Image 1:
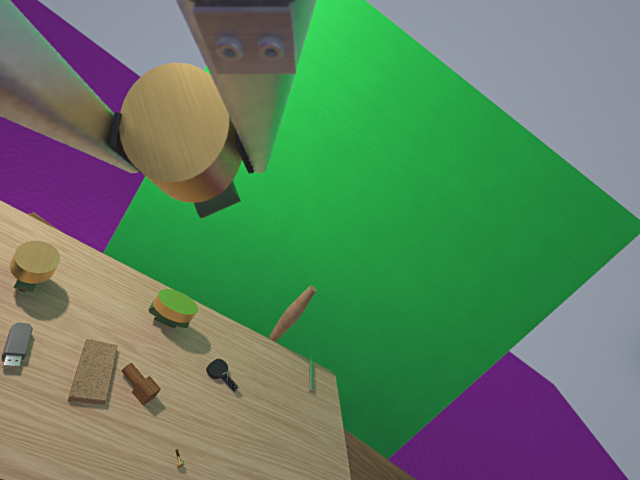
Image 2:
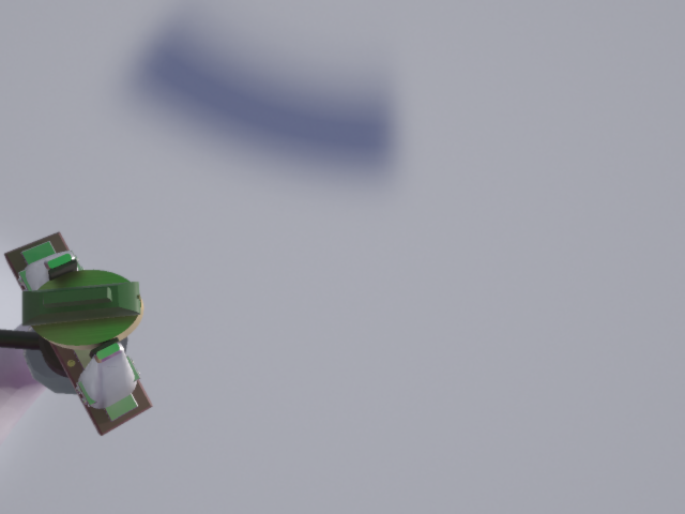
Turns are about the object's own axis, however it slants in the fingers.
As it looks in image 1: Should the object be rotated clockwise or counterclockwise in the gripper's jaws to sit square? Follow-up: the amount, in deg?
23 degrees clockwise

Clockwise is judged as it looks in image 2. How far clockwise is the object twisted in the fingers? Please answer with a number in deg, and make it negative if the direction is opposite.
+23

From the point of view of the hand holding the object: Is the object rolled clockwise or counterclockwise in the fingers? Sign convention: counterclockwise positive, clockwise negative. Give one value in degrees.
+23
